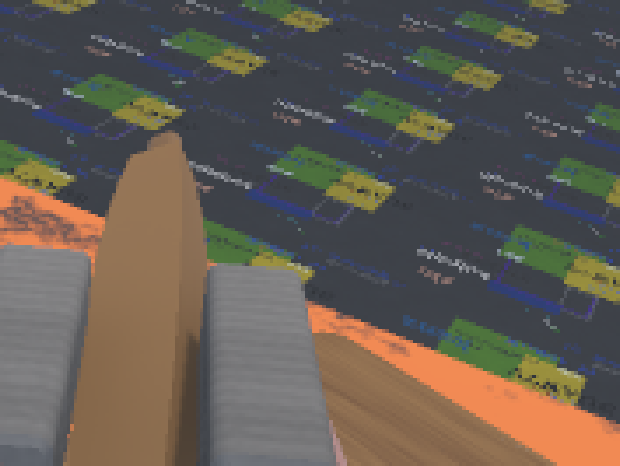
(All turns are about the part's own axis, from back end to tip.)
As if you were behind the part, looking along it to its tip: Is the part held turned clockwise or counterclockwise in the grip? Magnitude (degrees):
Counterclockwise, 25 degrees
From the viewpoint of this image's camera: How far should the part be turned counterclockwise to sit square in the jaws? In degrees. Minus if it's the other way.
-25
